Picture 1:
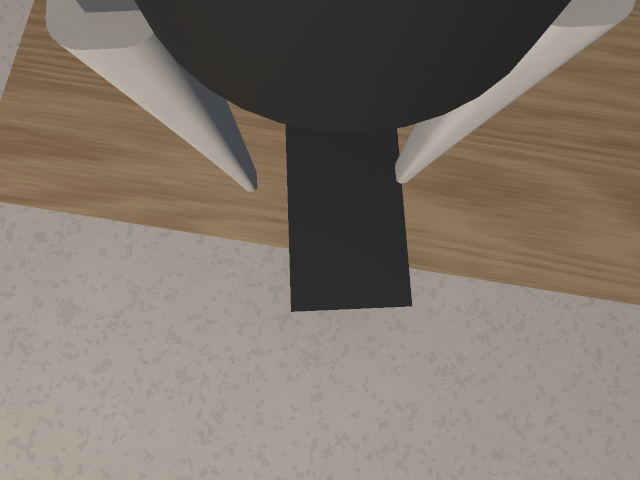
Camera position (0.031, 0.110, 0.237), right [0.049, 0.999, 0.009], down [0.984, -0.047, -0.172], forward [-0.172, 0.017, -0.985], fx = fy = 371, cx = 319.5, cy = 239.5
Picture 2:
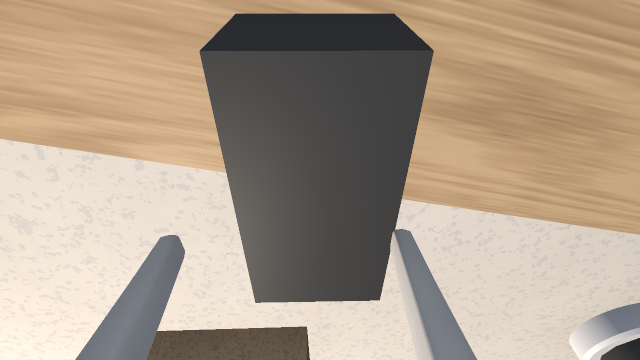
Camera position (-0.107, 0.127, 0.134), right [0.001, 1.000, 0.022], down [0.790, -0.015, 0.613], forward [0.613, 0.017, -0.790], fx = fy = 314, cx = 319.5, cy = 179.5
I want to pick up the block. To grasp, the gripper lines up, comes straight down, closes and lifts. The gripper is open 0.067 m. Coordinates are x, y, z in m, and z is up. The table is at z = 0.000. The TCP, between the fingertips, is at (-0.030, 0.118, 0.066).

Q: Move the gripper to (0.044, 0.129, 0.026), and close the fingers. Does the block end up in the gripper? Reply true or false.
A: false

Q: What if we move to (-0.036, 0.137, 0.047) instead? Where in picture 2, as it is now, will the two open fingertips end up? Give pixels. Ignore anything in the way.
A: (251, 190) and (437, 186)

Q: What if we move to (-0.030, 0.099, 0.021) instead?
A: (172, 164) and (327, 160)

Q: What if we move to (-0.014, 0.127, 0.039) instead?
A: (236, 219) and (396, 215)
